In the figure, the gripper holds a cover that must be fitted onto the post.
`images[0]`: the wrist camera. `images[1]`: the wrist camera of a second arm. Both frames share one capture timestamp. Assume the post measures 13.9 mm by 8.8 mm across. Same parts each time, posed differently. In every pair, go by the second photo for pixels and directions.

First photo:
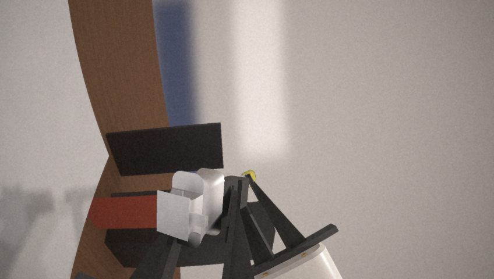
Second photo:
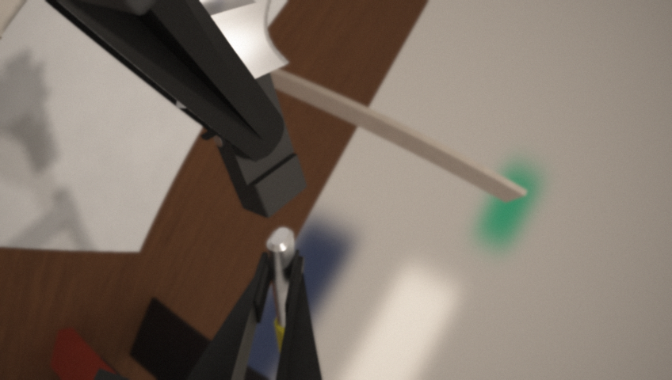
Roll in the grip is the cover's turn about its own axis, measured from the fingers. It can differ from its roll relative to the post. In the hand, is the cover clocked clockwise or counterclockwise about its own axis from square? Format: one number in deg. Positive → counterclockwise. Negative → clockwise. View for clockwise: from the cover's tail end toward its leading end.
1
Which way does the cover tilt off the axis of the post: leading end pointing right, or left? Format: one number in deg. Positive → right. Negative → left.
15
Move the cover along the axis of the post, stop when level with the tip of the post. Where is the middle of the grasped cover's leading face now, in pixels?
(278, 239)
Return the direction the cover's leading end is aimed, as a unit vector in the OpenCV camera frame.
[0.22, 0.82, 0.53]
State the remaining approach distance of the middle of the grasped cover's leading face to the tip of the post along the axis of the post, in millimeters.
21.4 mm

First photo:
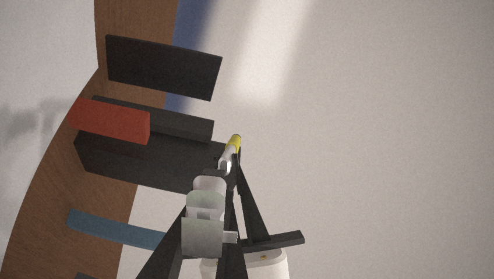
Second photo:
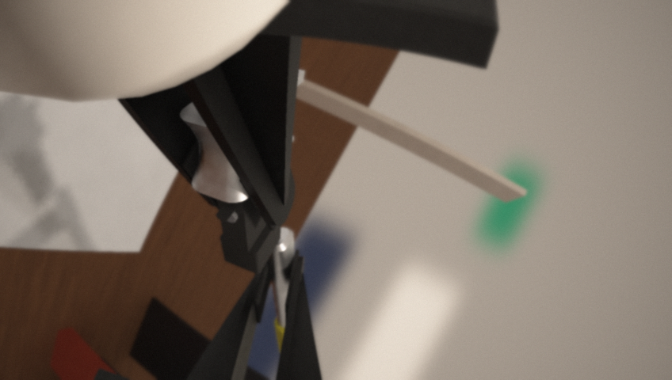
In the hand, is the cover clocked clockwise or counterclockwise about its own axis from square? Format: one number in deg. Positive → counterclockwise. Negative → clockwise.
0
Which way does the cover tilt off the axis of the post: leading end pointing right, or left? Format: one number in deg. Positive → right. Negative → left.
-3
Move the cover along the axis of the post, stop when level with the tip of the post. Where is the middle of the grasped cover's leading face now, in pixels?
(253, 251)
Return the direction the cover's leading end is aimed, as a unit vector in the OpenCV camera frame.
[-0.12, 0.74, 0.66]
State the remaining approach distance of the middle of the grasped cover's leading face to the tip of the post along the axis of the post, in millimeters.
1.6 mm
